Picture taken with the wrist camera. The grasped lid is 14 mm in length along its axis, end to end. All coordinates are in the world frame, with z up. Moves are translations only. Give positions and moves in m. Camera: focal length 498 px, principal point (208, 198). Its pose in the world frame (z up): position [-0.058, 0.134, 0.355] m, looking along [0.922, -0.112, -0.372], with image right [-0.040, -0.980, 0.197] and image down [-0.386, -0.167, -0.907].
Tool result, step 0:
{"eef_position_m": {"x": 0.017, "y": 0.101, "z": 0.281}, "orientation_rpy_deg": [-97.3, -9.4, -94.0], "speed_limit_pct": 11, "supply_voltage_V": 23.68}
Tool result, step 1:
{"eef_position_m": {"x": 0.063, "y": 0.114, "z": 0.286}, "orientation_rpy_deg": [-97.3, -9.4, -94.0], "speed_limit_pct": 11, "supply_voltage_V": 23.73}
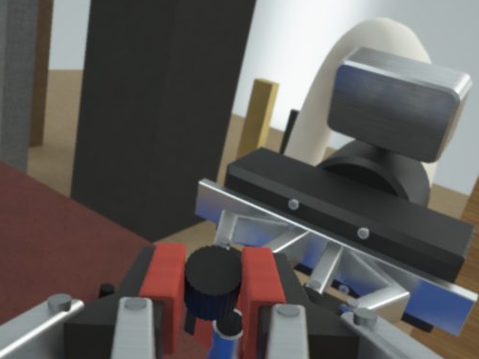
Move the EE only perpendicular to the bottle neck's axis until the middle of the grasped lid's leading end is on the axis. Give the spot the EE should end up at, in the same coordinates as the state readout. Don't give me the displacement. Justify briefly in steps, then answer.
Now at {"x": 0.063, "y": 0.114, "z": 0.286}
Move by {"x": 0.000, "y": -0.006, "z": 0.001}
x: 0.063 + 0.000 = 0.063
y: 0.114 - 0.006 = 0.108
z: 0.286 + 0.001 = 0.287
Answer: {"x": 0.063, "y": 0.108, "z": 0.287}
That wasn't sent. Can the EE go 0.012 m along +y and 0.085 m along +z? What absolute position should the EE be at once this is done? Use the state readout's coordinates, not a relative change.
{"x": 0.063, "y": 0.126, "z": 0.371}
